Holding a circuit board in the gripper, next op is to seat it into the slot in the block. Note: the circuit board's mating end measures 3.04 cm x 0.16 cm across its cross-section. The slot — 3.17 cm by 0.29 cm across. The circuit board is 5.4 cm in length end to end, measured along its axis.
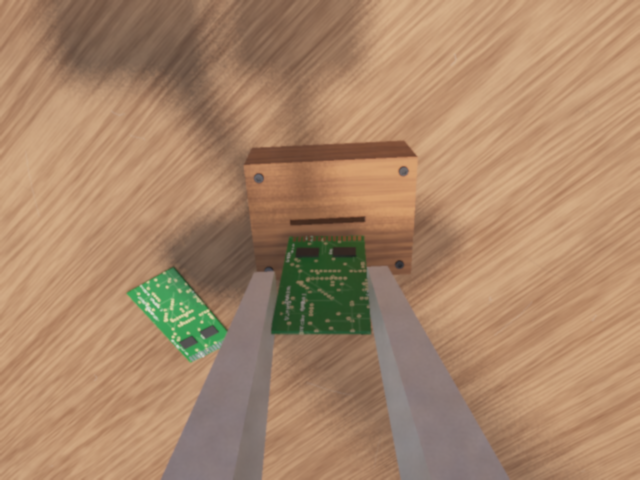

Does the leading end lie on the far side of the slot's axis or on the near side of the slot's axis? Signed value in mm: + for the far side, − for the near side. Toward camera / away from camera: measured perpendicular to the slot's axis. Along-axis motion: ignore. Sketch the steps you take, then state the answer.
Leading end at [326, 237], slot at [327, 220]
Gap along the axis ≈ 8.7 mm
Pushed straight in, it lands at [325, 228]
Its miss has a component of 7.5 px to the far side
Scale that way ≈ 2.16 px/mm
Offset = 7.5 / 2.16 = 3.5 mm
So: 3.5
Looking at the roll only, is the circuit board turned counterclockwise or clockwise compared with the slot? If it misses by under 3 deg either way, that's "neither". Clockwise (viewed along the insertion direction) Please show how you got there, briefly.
Across its leading end, its midline runs from [289, 237] to [364, 236]
Matched to the slot, that would run from [289, 237] to [364, 236]
So it's rolled about 0°
So: neither
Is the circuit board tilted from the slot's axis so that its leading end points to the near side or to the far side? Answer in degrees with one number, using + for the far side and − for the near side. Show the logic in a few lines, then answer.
Leading end at [326, 237]
50 mm back along its center line: [321, 322]
If it were straight, that would be at [332, 309]
The difference has a component of 13.4 px to the far side
At about 2.68 px/mm, that's 13.4 / 2.68 = 5.0 mm
Its back end leans asin(5.0 / 50) = 6° that way, so its leading end points to the near side
So: -6
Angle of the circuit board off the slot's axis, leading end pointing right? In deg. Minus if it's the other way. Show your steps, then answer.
Leading end at [326, 237]
50 mm back along its center line: [321, 322]
If it were straight, that would be at [332, 309]
The difference has a component of 12.6 px left
At about 3.27 px/mm, that's 12.6 / 3.27 = 3.9 mm
Its back end leans asin(3.9 / 50) = 4° that way, so its leading end points right
So: 4
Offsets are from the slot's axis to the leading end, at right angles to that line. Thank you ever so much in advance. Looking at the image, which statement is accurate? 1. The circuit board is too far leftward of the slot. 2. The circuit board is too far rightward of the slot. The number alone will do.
1
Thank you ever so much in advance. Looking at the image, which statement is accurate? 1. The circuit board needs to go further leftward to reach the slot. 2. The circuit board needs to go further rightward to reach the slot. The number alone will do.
2
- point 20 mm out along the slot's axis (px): [329, 242]
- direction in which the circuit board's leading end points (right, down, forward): [0.05, -0.53, 0.84]
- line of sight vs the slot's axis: 24 deg
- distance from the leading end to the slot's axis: 3.6 mm
